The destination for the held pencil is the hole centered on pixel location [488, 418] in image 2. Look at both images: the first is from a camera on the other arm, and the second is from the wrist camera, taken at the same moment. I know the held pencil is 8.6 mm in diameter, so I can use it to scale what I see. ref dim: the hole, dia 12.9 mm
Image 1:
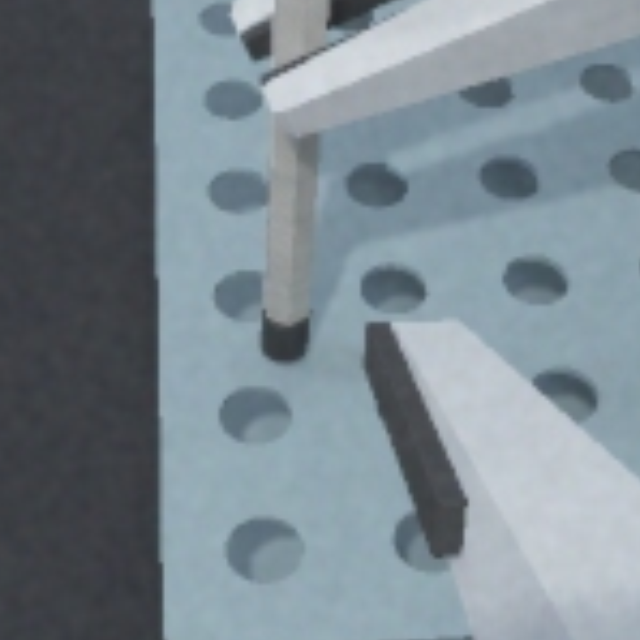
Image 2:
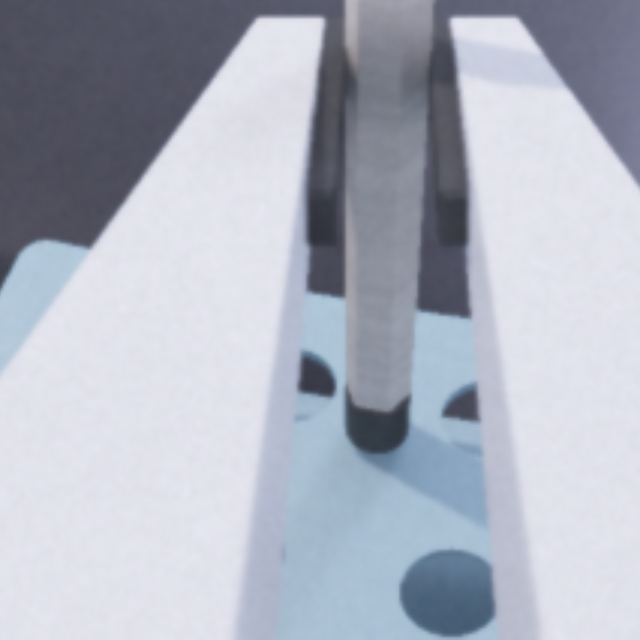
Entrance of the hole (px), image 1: [247, 295]
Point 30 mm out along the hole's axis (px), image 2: [500, 284]
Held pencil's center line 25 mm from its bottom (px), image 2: [379, 325]
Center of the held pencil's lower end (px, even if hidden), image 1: [283, 348]
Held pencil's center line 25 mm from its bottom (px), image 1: [289, 254]
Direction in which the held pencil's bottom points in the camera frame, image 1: [0.04, 0.77, 0.63]
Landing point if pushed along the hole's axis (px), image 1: [283, 353]

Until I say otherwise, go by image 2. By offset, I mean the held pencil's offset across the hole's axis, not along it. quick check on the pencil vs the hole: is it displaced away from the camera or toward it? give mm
toward the camera, 3.6 mm

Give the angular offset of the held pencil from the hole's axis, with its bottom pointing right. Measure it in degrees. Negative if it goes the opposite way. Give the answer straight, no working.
-1
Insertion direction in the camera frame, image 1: [0.05, 0.76, 0.65]

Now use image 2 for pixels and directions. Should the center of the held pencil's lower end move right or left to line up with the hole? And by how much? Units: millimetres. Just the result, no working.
14.9 mm right
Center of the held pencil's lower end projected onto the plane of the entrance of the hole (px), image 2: [376, 435]
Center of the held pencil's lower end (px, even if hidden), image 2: [376, 431]
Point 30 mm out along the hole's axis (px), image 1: [247, 183]

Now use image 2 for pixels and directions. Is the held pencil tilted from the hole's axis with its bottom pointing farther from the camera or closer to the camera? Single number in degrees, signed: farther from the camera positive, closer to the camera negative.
1
